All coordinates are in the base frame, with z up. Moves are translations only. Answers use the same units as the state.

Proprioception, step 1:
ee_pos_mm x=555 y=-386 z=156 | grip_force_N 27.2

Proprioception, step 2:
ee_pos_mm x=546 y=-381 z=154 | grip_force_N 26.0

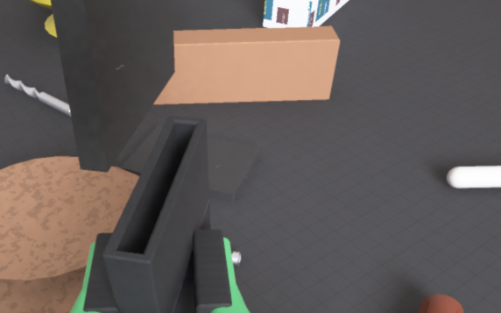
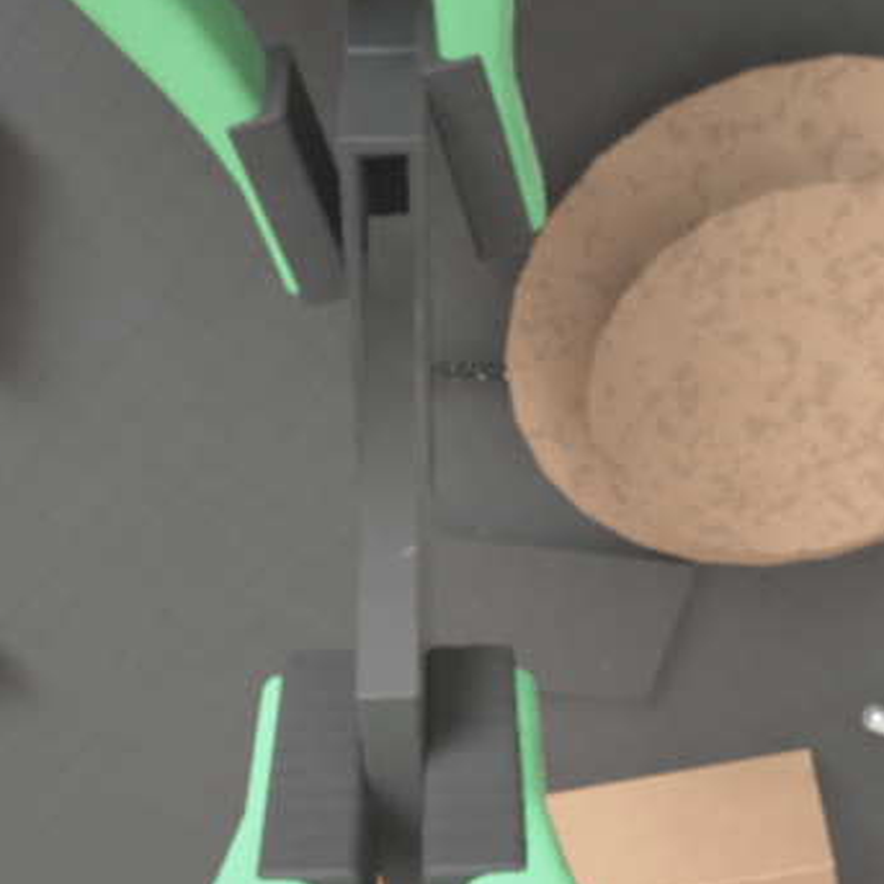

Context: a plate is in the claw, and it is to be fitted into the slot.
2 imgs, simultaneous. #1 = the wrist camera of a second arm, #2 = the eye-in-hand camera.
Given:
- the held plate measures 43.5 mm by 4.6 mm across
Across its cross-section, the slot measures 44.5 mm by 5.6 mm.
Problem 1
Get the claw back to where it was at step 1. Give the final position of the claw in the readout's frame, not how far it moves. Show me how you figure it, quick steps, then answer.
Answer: Now at x=546 y=-381 z=154
Move by x=9 y=-5 z=2
x: 546 + 9 = 555
y: -381 - 5 = -386
z: 154 + 2 = 156
So: x=555 y=-386 z=156
